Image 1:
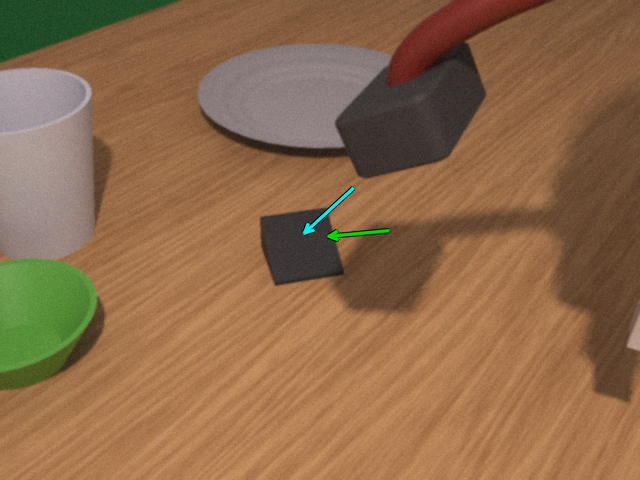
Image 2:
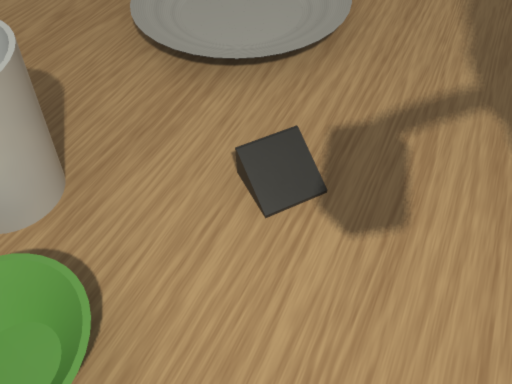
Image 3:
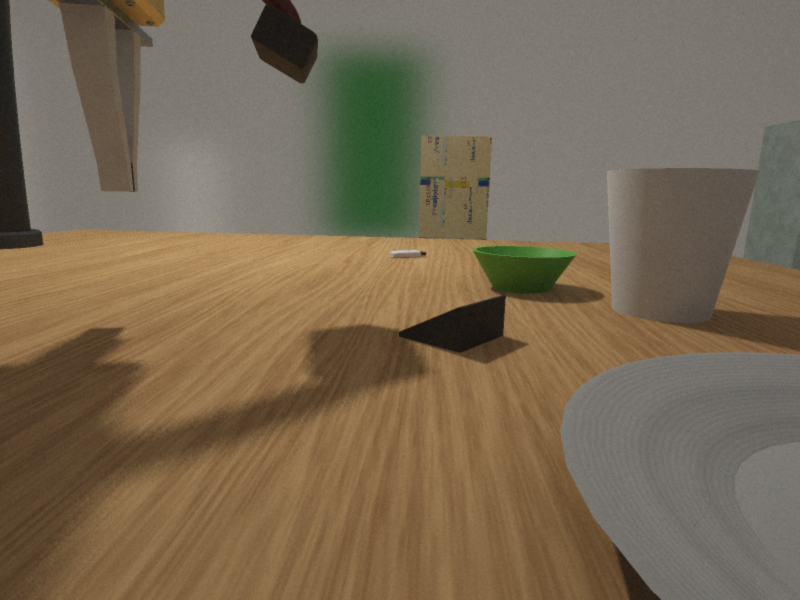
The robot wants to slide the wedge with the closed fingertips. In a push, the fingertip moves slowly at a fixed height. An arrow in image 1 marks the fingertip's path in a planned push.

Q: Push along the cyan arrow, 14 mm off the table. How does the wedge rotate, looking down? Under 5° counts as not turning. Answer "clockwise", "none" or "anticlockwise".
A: clockwise
